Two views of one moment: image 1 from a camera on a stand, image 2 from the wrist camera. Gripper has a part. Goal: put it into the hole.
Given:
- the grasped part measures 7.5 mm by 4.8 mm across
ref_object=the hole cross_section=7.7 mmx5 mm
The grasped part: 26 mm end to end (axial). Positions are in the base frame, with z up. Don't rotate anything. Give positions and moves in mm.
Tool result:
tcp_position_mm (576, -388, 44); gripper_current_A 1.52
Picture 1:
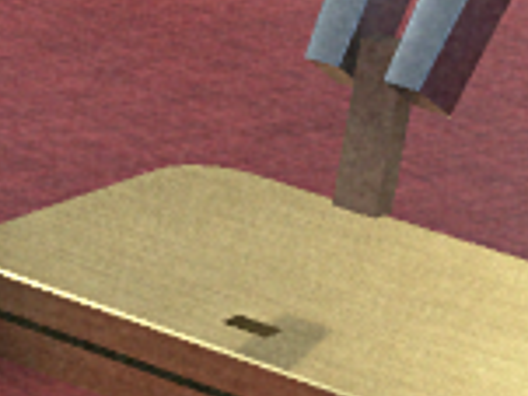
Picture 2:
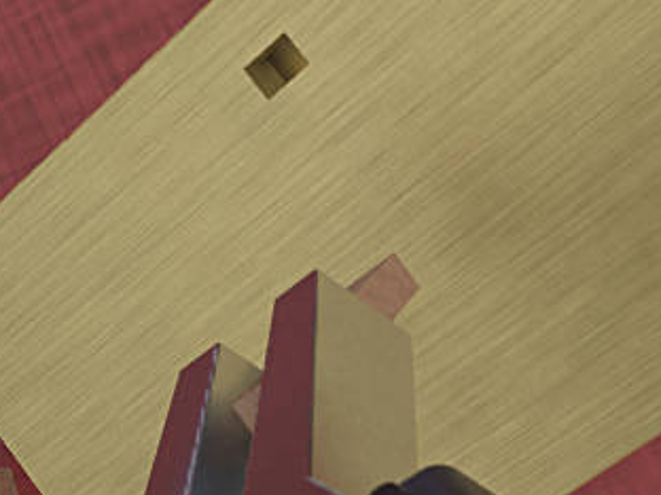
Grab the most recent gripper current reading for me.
1.52 A
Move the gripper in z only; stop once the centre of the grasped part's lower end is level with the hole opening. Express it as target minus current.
(0, 0, -12)
